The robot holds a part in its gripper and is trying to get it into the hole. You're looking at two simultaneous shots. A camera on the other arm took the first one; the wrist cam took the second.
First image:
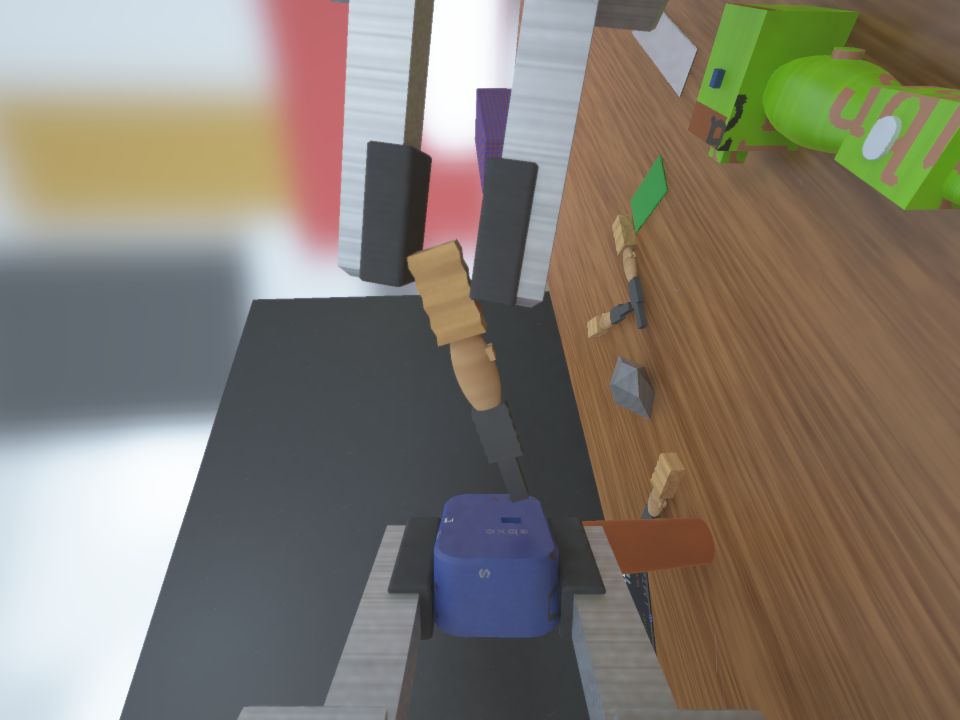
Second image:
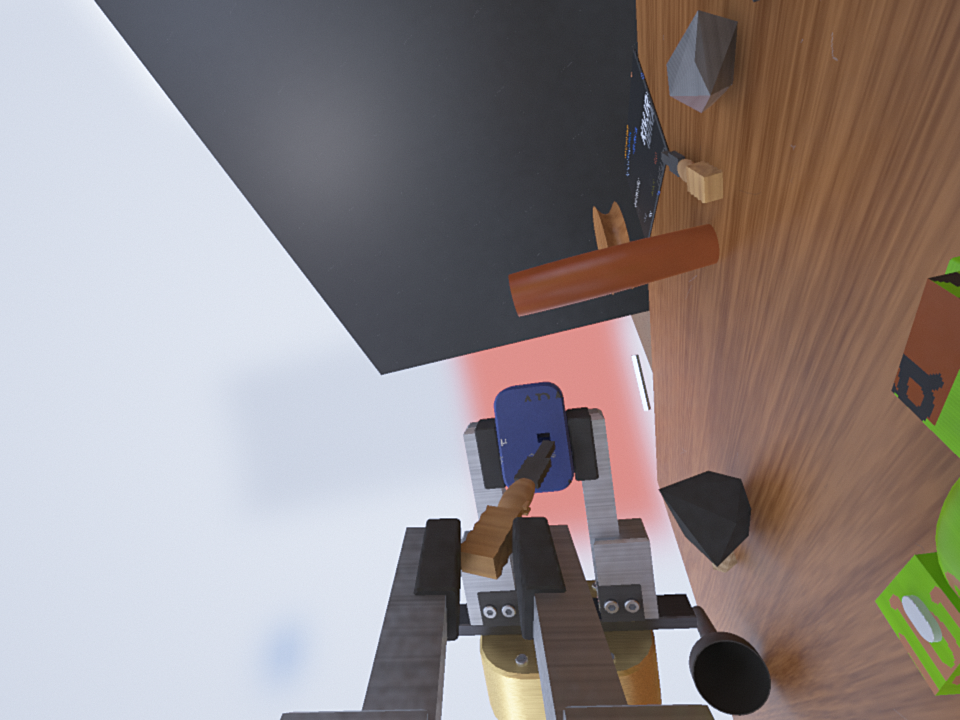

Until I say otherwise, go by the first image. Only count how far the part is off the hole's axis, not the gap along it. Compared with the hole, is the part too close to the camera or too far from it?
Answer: Too close
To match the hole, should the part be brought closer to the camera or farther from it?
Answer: Farther
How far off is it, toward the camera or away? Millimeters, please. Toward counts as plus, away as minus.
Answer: +1.4 mm
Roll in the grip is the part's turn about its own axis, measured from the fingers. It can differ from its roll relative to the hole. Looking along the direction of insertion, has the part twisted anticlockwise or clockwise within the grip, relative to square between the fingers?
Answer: anticlockwise
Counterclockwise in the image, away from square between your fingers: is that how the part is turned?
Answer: Yes
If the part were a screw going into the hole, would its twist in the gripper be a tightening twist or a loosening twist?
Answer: It would be a loosening twist of 9 degrees.
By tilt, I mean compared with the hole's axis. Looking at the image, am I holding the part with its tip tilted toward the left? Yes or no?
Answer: No
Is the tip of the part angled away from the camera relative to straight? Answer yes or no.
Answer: yes
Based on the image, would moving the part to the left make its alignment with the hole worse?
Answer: No
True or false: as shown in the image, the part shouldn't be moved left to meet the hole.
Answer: False
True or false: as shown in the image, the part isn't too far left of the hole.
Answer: True
